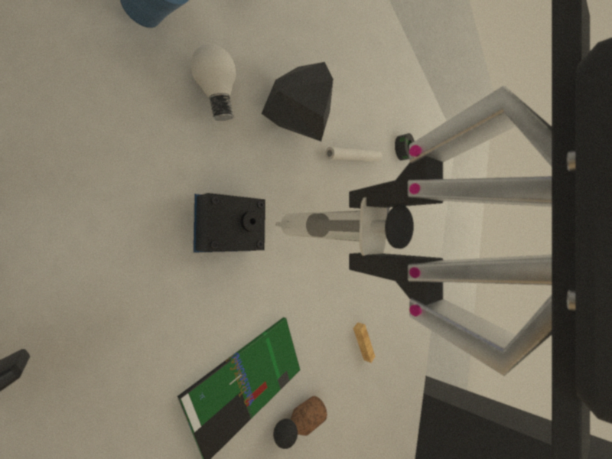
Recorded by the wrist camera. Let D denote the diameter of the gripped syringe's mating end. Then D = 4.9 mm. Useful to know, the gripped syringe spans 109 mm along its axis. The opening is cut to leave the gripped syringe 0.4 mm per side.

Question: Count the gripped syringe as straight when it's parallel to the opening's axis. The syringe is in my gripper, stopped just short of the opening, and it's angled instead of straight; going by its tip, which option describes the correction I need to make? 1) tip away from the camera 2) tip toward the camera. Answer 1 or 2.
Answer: 2
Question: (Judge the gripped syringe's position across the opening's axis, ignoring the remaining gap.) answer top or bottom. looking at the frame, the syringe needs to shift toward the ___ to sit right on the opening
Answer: top
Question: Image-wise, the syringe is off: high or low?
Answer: Low
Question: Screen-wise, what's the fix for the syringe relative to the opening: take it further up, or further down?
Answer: Take it further up on the screen.
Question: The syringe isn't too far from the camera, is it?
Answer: Yes, it is.
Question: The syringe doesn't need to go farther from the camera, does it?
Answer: No, it doesn't.
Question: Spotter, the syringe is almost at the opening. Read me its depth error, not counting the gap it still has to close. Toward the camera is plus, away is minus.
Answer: -6.1 mm
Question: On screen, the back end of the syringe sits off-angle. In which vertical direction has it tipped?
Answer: Down
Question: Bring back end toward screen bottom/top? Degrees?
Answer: Toward screen top, 1.8°
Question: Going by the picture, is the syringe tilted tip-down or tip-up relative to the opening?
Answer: tip-up
